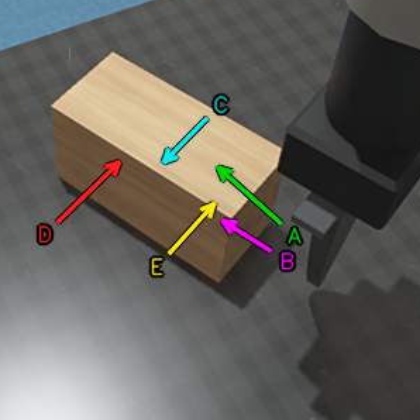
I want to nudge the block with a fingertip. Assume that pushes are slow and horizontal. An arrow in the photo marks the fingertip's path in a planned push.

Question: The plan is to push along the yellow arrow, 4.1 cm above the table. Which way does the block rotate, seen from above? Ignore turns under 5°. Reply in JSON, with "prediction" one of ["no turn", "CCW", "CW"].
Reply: {"prediction": "CCW"}
